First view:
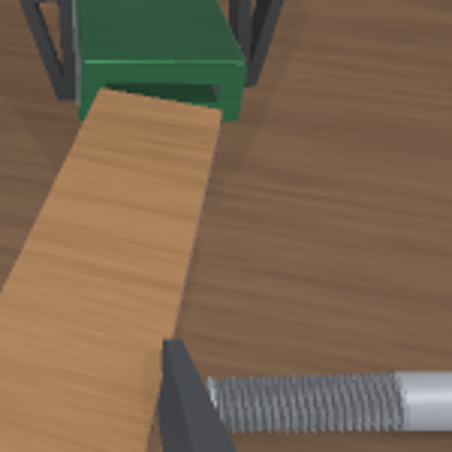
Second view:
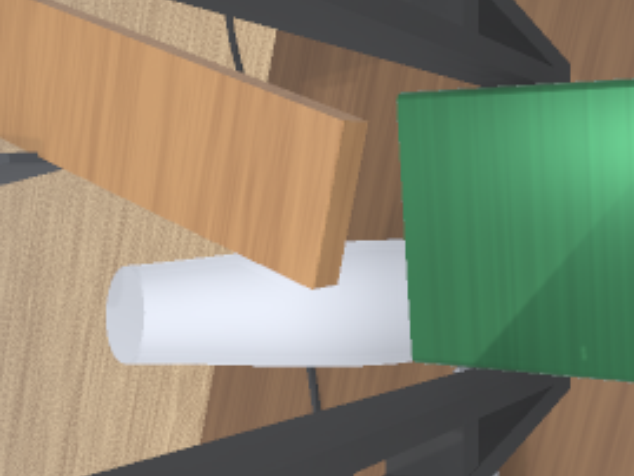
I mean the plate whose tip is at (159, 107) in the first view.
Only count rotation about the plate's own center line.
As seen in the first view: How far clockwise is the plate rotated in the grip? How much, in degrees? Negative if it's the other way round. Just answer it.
0
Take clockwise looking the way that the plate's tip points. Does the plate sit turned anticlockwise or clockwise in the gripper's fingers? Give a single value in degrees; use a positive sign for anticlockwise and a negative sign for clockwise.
0
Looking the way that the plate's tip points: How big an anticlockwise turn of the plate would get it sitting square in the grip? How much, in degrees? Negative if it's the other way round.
0
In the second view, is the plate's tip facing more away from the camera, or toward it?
Toward
